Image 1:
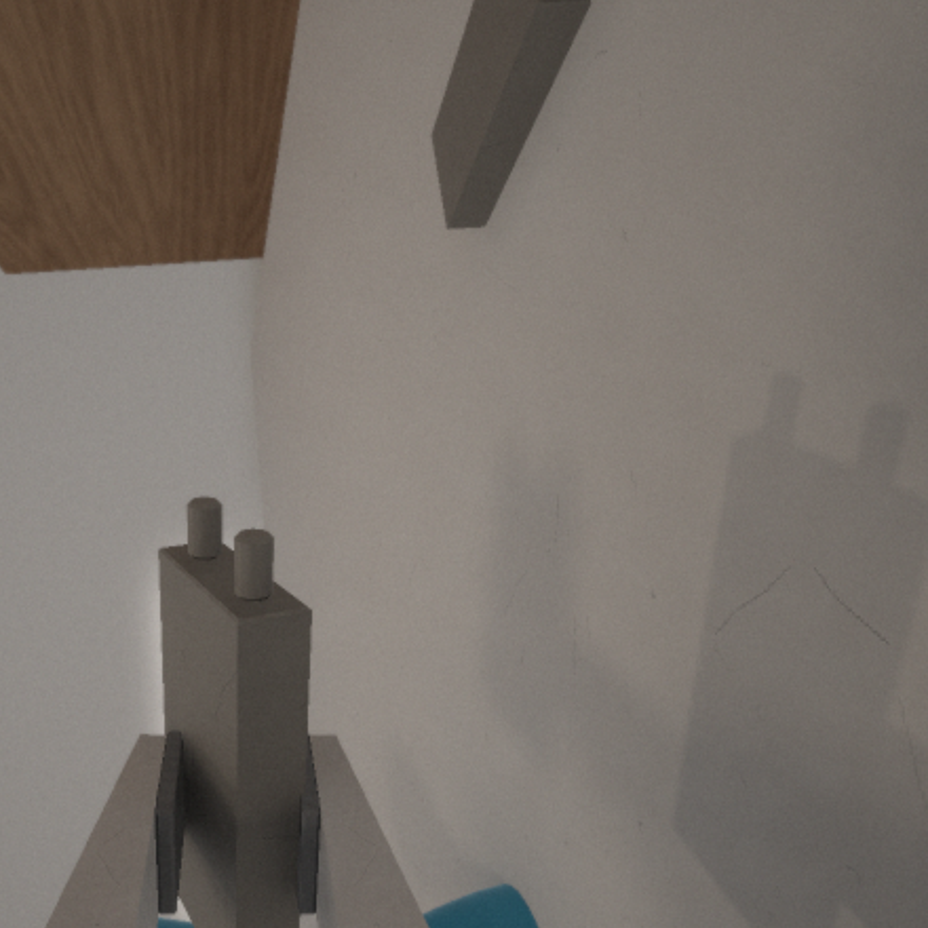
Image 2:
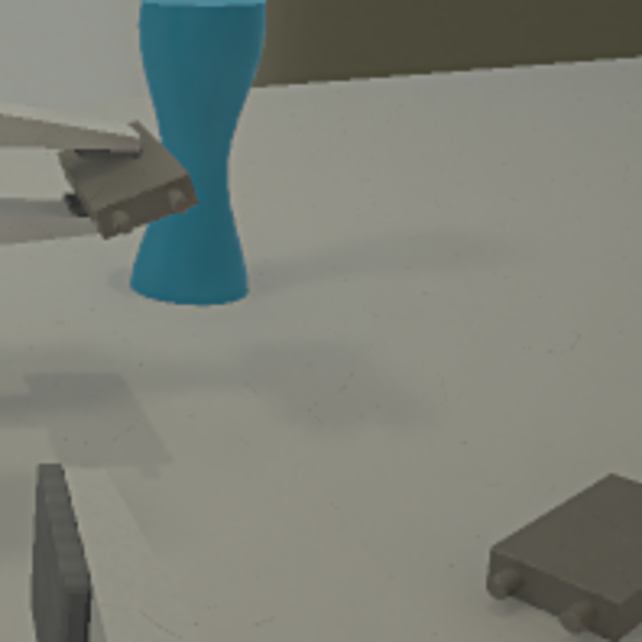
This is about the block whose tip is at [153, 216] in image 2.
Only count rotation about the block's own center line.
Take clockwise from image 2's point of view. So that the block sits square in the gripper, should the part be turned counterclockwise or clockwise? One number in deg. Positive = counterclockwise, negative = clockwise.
-24

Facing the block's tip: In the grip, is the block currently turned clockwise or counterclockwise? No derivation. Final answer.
Counterclockwise
